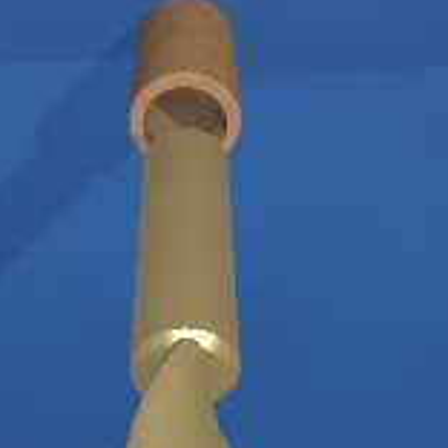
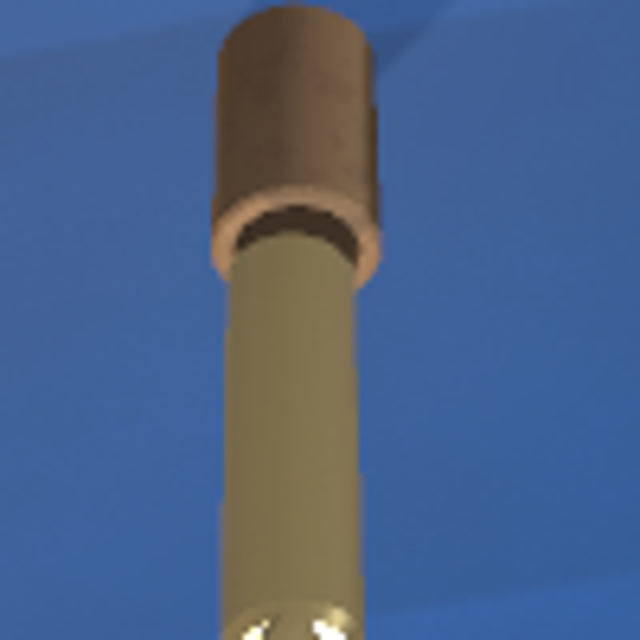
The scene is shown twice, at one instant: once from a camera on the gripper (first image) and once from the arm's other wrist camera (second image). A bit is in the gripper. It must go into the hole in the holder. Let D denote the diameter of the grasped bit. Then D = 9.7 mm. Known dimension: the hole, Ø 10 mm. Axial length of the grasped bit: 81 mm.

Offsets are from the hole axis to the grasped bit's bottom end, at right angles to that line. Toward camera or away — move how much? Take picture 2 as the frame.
2.2 mm away from the camera.
